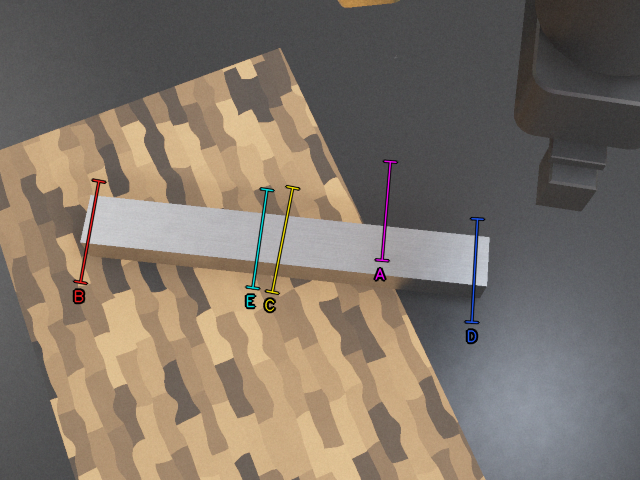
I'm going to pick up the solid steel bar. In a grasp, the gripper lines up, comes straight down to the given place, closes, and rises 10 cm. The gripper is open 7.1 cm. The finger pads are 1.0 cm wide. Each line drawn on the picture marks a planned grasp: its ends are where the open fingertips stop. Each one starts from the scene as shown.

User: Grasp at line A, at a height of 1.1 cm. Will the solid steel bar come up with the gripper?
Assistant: No.

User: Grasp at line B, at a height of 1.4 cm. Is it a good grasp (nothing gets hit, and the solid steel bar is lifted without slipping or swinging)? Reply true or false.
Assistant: false
